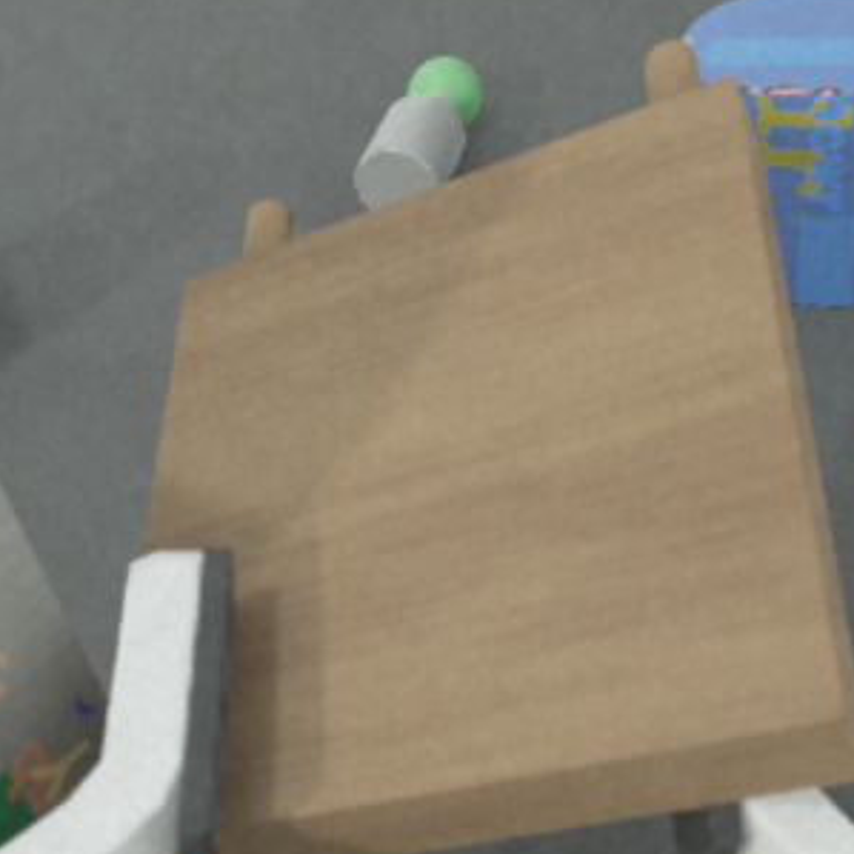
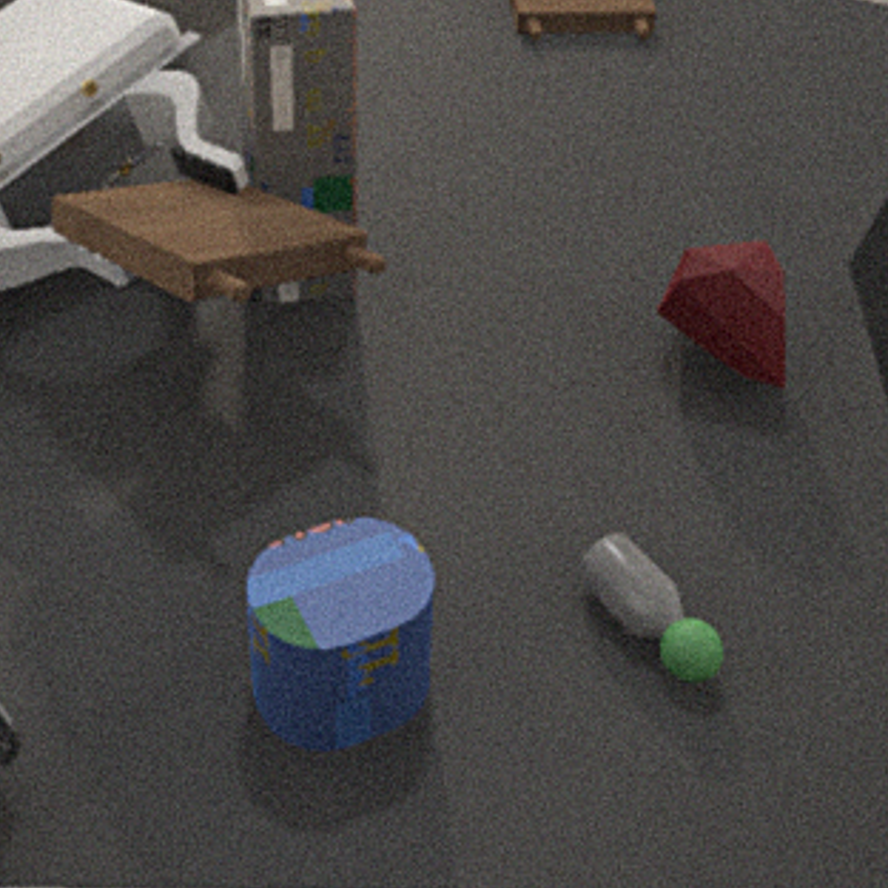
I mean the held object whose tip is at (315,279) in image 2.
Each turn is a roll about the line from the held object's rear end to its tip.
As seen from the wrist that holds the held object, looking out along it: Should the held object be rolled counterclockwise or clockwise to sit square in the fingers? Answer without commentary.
Clockwise

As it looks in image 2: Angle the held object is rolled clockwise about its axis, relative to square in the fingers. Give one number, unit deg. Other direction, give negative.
30

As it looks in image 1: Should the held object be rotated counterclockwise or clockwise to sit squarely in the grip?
Clockwise
